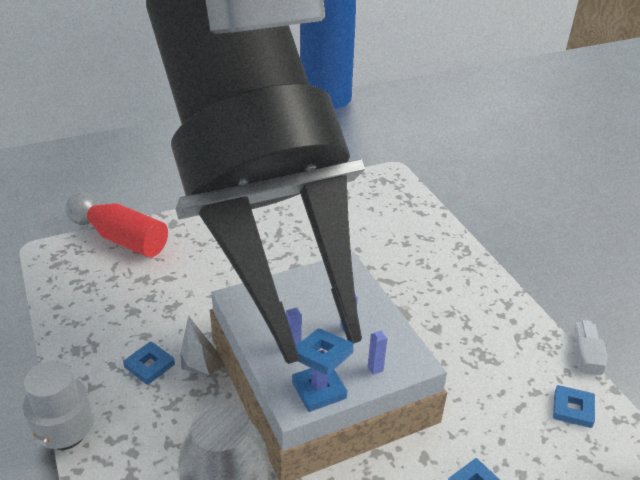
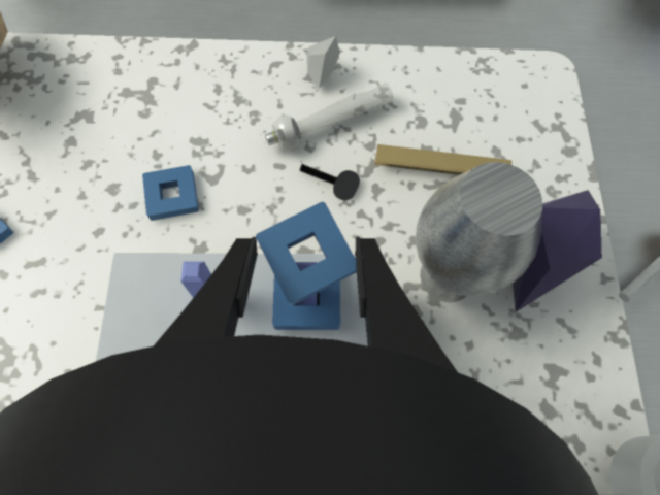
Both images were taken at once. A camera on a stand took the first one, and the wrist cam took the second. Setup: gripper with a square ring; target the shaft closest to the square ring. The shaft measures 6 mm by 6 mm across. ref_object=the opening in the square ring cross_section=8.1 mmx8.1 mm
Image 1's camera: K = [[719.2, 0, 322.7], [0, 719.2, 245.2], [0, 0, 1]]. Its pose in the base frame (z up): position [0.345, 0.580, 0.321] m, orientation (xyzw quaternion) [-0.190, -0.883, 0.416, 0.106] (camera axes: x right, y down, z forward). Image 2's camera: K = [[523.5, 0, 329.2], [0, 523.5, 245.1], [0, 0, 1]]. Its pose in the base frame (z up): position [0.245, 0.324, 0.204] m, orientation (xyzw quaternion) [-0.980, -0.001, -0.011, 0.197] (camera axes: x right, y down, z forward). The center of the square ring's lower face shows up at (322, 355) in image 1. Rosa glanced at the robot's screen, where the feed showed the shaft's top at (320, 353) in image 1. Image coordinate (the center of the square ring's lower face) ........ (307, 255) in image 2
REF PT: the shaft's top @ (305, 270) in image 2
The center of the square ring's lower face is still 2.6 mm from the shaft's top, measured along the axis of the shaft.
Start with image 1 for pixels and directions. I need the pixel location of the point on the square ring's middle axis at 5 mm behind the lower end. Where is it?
(322, 347)
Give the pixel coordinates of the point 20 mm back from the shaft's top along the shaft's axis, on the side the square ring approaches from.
(321, 323)
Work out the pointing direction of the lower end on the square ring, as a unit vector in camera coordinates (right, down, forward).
[0.03, 0.87, 0.49]
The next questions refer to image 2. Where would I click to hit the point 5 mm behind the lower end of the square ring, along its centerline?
(307, 251)
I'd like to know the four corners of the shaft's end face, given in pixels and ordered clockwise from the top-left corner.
(299, 264), (312, 264), (312, 276), (298, 276)
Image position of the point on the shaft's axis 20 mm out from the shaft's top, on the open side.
(303, 242)
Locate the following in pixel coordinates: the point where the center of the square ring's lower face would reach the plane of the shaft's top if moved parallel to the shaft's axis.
(307, 258)
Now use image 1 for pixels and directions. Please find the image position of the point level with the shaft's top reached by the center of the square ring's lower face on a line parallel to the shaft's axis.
(322, 359)
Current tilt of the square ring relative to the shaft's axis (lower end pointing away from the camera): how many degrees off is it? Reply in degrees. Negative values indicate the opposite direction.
-10
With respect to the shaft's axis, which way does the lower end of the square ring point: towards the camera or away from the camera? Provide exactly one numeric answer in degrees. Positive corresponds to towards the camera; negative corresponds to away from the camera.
10
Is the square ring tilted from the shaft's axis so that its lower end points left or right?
right
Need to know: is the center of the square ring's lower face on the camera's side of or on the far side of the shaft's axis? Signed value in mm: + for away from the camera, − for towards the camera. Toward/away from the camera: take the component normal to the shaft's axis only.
-3.5
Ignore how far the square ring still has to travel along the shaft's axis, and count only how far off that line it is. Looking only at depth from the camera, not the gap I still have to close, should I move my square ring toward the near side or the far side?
Toward the far side.
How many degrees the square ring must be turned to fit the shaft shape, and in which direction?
27° clockwise
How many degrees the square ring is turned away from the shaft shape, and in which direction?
27° counterclockwise
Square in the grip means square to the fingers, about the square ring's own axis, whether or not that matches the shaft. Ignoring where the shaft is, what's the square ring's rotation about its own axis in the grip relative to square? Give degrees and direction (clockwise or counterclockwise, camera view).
27° counterclockwise
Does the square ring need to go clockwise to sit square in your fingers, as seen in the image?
Yes
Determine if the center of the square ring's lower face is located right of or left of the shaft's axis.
right
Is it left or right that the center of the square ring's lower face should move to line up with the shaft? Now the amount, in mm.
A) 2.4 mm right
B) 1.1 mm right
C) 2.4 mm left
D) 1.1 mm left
D
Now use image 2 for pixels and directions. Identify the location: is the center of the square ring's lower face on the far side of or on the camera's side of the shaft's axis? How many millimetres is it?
far side, 3.5 mm
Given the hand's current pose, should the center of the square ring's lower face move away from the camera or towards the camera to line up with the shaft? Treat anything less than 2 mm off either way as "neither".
towards
